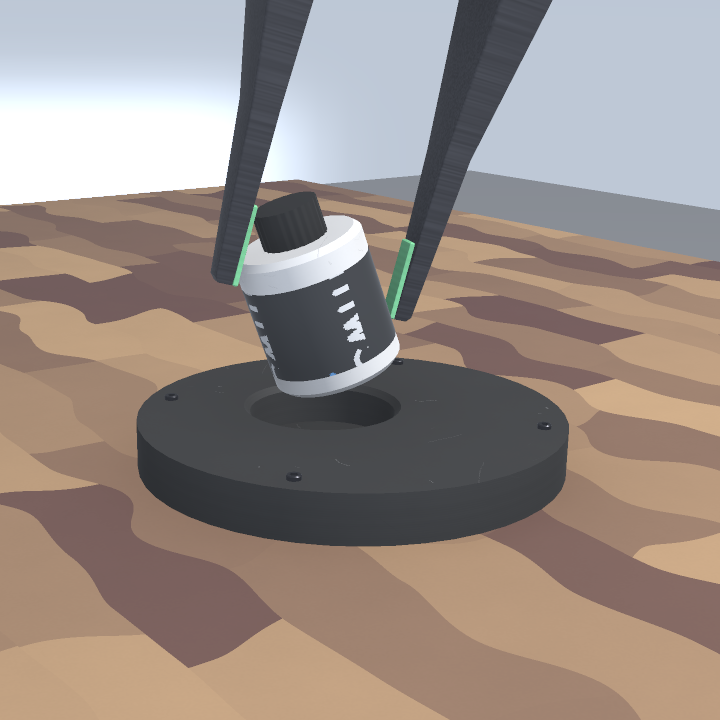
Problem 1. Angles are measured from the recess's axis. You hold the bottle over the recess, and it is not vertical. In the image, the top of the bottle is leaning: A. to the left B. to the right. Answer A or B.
A
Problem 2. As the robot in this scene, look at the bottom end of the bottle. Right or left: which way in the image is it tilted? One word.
right
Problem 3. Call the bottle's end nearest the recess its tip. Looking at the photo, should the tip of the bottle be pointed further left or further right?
It should be pointed further left.
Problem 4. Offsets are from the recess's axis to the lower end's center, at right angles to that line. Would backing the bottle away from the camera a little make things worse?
Yes
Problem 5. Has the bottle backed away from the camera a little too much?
Yes
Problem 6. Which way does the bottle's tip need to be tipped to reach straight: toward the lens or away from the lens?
Toward the lens, by 6°.
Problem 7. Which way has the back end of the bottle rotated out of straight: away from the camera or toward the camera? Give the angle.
Toward the camera, 6°
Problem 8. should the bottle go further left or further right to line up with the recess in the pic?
further left
